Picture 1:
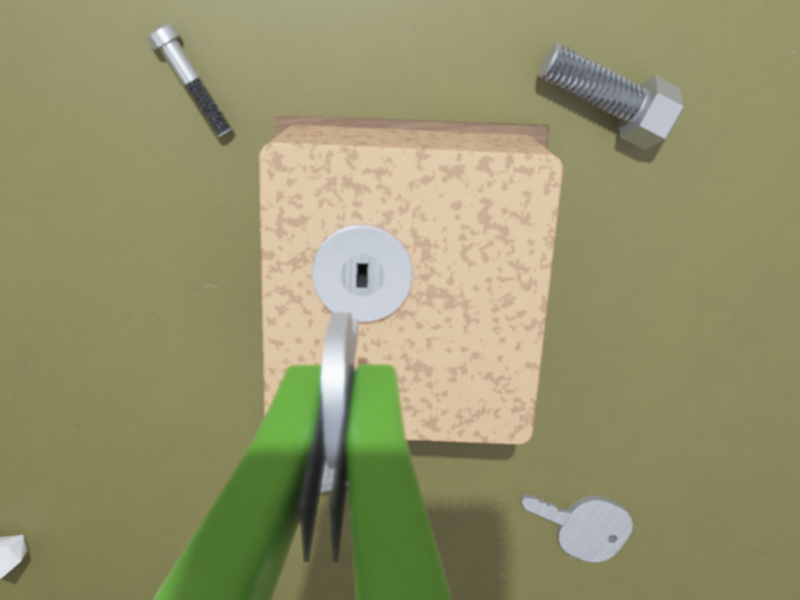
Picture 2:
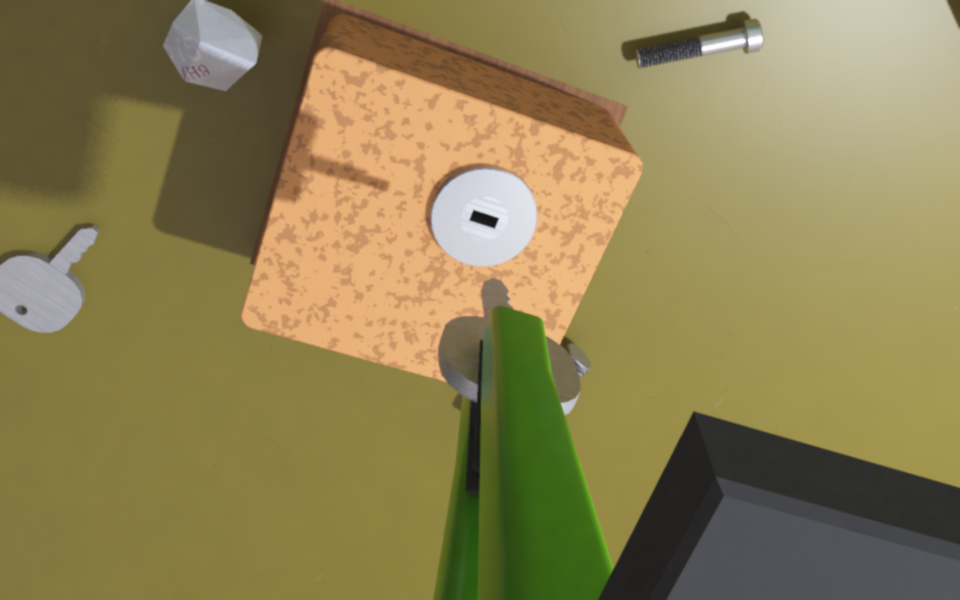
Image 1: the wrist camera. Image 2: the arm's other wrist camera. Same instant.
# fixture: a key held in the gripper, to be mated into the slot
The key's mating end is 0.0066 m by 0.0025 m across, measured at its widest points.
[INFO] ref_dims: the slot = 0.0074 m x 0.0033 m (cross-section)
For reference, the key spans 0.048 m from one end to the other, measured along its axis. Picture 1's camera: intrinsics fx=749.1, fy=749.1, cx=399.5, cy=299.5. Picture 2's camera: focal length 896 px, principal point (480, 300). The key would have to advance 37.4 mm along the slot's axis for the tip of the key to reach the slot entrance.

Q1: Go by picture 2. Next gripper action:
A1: Turn the key 3.0° clockwise, as seen from its back end. Then guide it straight in.

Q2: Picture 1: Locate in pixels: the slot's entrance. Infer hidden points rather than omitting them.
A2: (362, 275)

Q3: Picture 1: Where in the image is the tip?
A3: (352, 323)

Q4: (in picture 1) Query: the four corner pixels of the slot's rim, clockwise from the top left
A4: (356, 262), (368, 263), (367, 288), (355, 287)

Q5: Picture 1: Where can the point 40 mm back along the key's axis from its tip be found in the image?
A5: (338, 402)

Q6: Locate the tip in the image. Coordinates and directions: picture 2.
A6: (495, 283)

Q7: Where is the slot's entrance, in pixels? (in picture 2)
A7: (484, 219)

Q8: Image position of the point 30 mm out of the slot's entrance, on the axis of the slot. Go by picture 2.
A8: (492, 269)

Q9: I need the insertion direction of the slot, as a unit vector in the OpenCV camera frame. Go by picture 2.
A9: [-0.06, -0.47, 0.88]

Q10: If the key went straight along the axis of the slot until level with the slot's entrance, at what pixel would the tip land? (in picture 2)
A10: (484, 219)

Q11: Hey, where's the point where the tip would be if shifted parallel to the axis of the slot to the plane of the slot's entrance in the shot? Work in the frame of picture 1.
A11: (362, 275)
